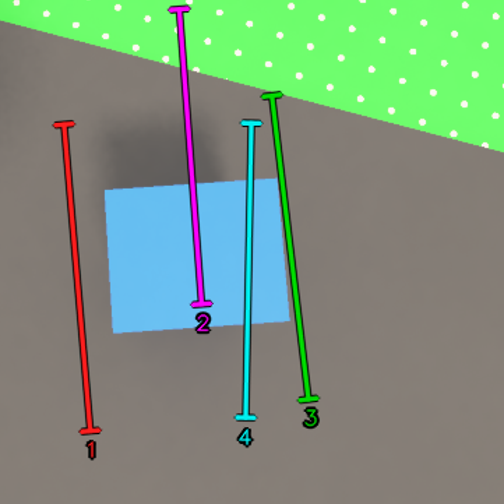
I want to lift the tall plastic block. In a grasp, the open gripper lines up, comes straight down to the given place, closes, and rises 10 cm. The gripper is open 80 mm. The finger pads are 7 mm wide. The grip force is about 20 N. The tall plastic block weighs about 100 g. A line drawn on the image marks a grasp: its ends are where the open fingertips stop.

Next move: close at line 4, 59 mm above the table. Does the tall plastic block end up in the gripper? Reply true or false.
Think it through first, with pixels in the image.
Open fingertips: (245, 417) and (251, 123)
Way in: clear.
The fingers overlap it by 30 mm from their tips.
Width at the pads: 32 mm
Once gripped, the pads press on it head-on.
Weight: about 100 g
Center of mass: (189, 268), 17 mm horizontally from the middle of where it's gripped
The pads can hold that.
Answer: true
